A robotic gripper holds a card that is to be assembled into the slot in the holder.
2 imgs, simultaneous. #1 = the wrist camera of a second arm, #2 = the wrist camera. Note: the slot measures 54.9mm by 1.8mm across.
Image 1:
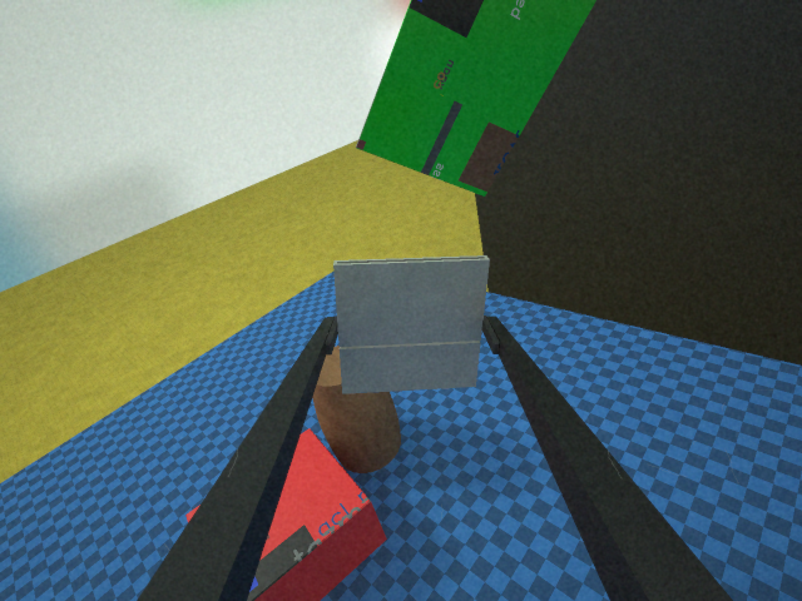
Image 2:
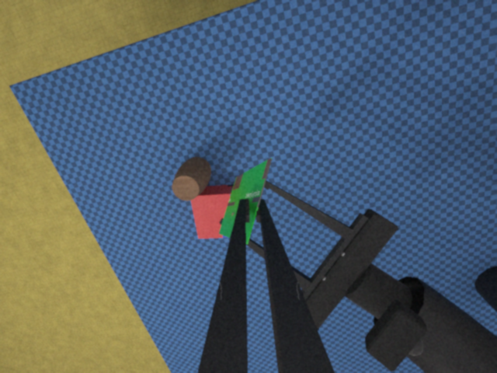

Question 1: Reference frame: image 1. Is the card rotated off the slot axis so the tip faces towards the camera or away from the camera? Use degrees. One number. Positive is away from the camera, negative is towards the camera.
+4
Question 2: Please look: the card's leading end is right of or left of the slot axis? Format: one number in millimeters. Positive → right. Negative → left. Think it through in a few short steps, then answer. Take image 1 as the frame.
Tip at (424, 173), slot at (411, 260)
Gap along the axis ≈ 28.8 mm
Pushed straight in, it lands at (421, 247)
Its miss has a component of 9.6 px right
Scale that way ≈ 2.61 px/mm
Offset = 9.6 / 2.61 = 3.7 mm
Answer: +3.7
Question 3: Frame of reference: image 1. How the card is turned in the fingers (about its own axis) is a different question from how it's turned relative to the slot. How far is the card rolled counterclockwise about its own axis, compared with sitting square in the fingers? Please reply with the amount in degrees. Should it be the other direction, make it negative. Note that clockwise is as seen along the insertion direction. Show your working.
Across its tip, its midline runs from (359, 149) to (481, 195)
Square in the fingers, that would run from (365, 157) to (472, 186)
So it's rolled about 18° clockwise
Answer: -18
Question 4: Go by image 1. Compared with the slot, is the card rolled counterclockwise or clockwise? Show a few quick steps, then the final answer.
Across its tip, its midline runs from (359, 149) to (481, 195)
Matched to the slot, that would run from (358, 146) to (483, 198)
So it's rolled about 7° counterclockwise
Answer: counterclockwise
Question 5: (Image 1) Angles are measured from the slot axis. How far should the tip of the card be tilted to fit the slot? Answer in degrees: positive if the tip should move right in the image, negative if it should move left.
+24°
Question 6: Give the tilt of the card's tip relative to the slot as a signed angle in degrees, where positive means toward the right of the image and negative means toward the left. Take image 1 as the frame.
-24°
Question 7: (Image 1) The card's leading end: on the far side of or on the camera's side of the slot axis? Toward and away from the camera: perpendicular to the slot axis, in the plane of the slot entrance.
far side
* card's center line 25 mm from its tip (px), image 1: (455, 106)
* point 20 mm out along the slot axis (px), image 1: (412, 207)
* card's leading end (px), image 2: (227, 204)
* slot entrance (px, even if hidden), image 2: (238, 207)
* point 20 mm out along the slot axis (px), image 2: (238, 213)
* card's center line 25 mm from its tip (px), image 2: (234, 203)
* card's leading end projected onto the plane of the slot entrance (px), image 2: (229, 197)
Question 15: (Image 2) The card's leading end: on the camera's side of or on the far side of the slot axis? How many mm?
9.5 mm to the camera's side
